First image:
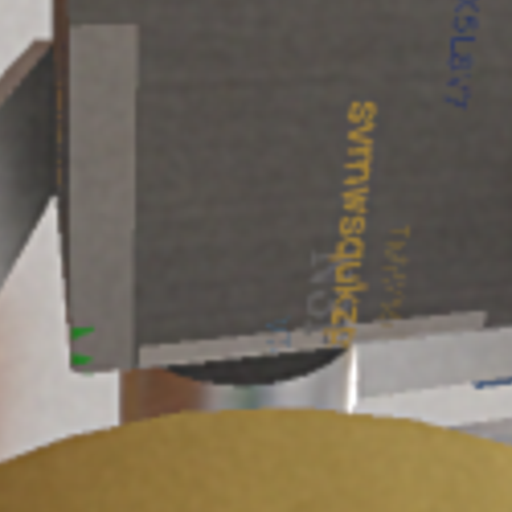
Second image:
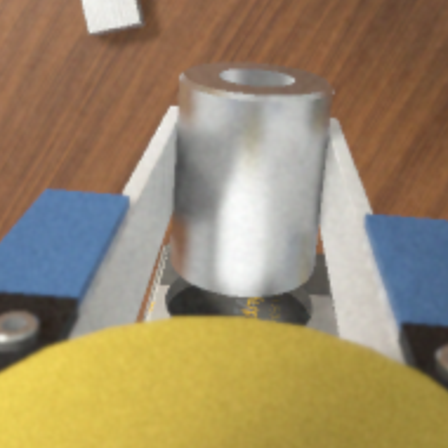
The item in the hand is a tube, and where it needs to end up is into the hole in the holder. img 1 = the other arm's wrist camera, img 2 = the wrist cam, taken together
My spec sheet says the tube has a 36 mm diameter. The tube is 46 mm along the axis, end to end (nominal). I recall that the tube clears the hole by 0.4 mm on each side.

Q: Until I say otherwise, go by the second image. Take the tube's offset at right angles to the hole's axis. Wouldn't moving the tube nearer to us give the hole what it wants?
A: Yes
